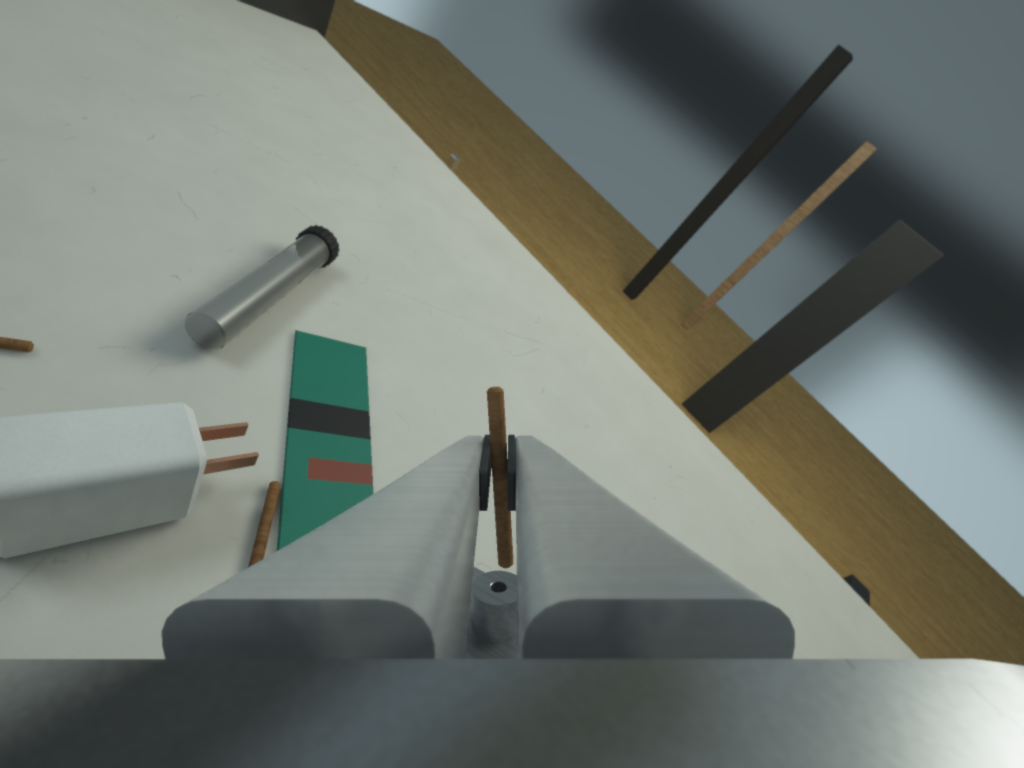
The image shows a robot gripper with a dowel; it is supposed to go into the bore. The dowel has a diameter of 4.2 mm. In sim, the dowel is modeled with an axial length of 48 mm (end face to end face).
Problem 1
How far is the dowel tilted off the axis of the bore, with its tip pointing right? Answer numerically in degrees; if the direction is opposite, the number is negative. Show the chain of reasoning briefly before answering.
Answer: Tip at (506, 565)
30 mm back along its center line: (499, 459)
If it were straight, that would be at (508, 460)
The difference has a component of 9.3 px left
At about 3.98 px/mm, that's 9.3 / 3.98 = 2.3 mm
Its rear end leans asin(2.3 / 30) = 4° that way, so its tip points right
Answer: 4
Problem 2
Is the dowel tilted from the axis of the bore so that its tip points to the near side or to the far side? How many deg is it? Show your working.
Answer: Tip at (506, 565)
30 mm back along its center line: (499, 459)
If it were straight, that would be at (508, 460)
The difference has a component of 1.6 px to the far side
At about 1.55 px/mm, that's 1.6 / 1.55 = 1.0 mm
Its rear end leans asin(1.0 / 30) = 2° that way, so its tip points to the near side
Answer: near side, 2°
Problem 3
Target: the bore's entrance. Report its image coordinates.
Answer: (498, 586)
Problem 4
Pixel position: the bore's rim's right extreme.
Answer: (506, 587)
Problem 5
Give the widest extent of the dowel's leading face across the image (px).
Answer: 10 px
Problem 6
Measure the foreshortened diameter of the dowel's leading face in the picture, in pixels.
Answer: 6 px
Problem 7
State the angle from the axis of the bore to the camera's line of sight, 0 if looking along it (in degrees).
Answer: 53°
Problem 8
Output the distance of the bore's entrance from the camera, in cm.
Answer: 14.1 cm
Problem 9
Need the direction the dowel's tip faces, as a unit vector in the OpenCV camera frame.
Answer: [0.05, 0.97, 0.22]
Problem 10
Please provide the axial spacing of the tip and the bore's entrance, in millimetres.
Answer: 6.9 mm
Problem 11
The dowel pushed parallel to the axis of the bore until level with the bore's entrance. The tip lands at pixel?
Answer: (505, 587)
